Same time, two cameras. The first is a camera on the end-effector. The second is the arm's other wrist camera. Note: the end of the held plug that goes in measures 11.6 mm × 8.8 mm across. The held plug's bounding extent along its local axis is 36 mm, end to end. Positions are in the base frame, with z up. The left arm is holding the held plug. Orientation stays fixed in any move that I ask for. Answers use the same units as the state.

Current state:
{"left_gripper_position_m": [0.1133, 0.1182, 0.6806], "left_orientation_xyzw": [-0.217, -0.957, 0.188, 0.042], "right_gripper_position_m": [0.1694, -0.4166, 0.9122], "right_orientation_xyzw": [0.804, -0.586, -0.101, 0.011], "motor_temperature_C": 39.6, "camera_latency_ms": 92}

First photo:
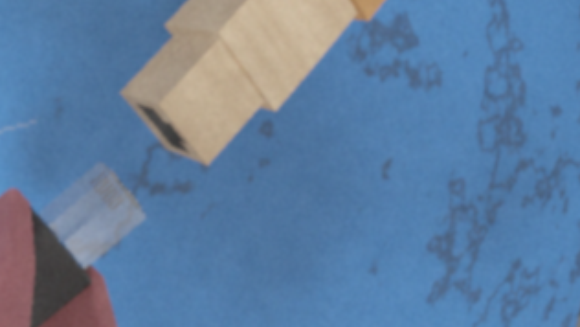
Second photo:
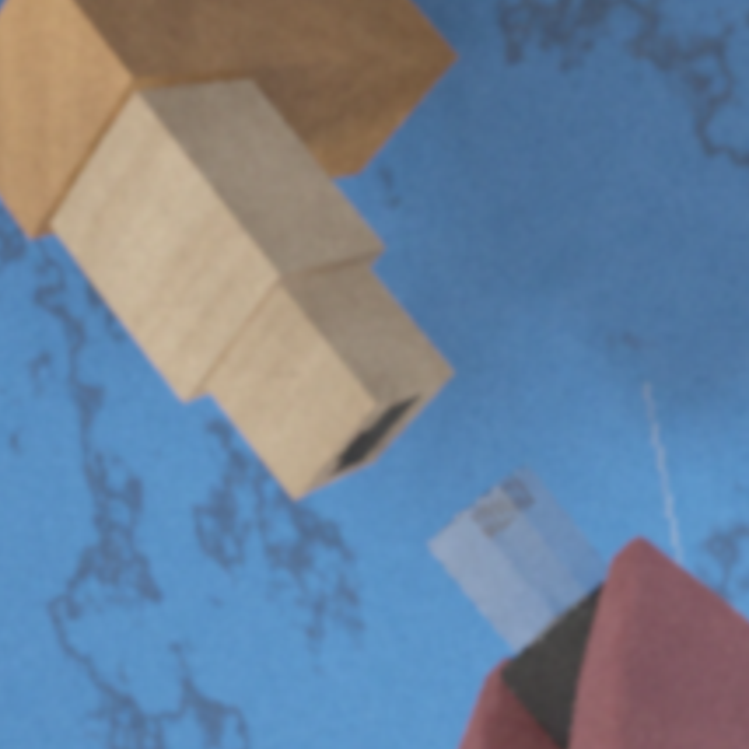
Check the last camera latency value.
92 ms

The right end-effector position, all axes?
[0.1694, -0.4166, 0.9122]

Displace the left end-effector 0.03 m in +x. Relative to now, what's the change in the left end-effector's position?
[0.0300, 0.0000, 0.0000]
